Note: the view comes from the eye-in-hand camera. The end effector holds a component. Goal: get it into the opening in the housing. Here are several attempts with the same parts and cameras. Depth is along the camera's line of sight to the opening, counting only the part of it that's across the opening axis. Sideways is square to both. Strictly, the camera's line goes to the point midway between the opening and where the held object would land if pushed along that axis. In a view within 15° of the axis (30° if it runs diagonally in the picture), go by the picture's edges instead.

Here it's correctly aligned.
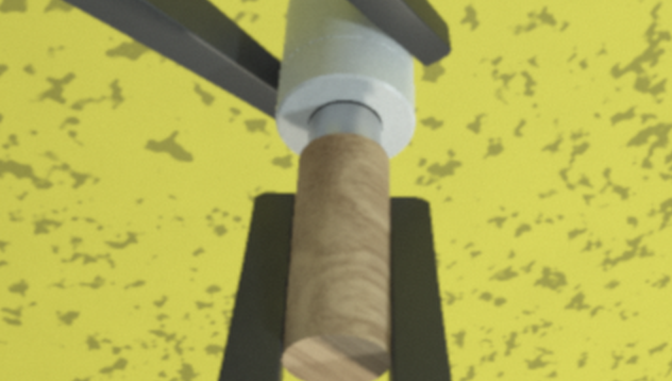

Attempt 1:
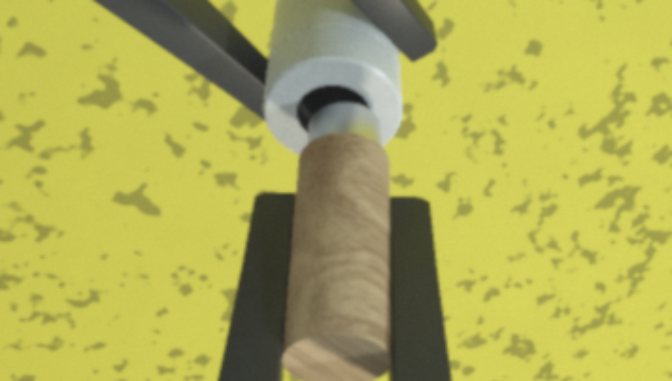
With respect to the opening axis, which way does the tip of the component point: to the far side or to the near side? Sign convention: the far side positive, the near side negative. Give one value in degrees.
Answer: -6
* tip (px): (345, 126)
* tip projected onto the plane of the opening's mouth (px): (345, 117)

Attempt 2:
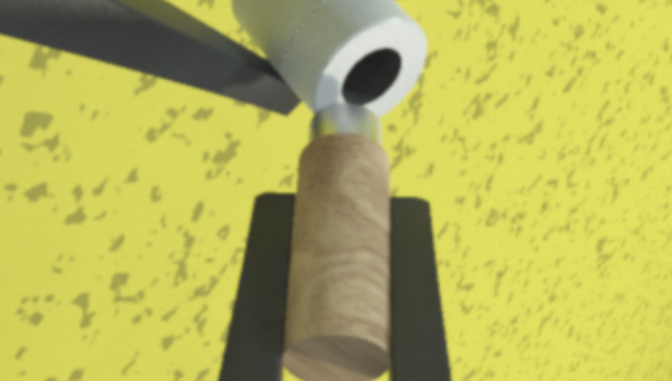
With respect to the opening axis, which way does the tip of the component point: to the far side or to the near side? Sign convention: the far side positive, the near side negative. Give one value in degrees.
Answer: 18
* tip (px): (345, 126)
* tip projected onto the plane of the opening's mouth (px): (333, 112)

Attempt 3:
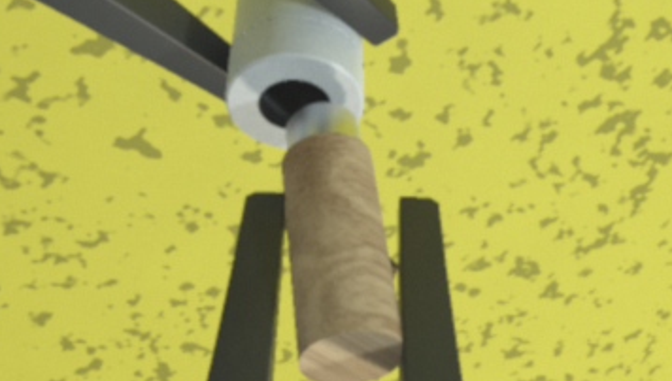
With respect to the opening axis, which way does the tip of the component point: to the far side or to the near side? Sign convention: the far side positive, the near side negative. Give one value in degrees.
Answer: 1
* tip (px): (322, 126)
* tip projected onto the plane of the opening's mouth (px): (322, 108)

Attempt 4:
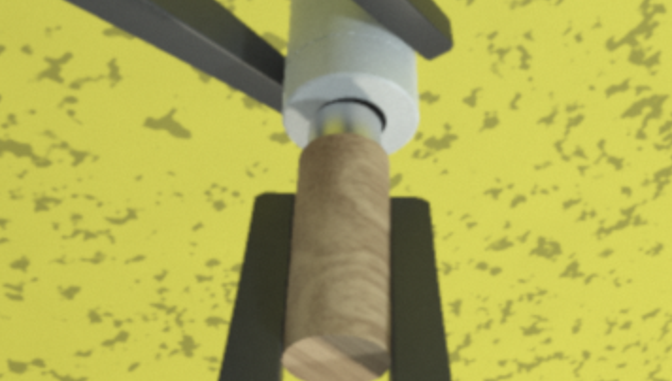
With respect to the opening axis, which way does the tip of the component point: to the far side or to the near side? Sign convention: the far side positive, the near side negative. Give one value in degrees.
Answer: 2
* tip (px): (345, 126)
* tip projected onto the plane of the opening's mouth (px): (345, 115)

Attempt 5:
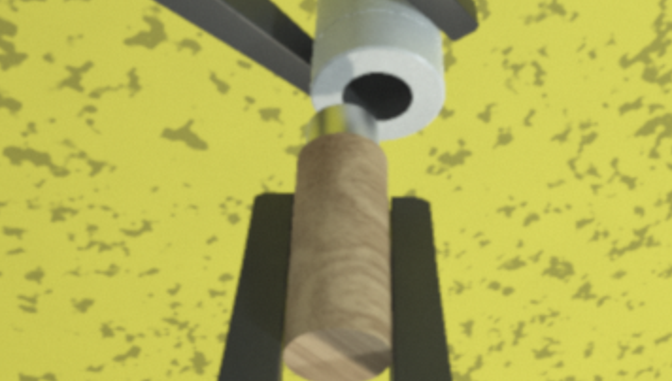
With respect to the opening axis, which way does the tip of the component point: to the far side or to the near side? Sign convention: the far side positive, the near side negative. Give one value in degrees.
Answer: 2
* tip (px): (342, 128)
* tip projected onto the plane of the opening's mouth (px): (344, 95)
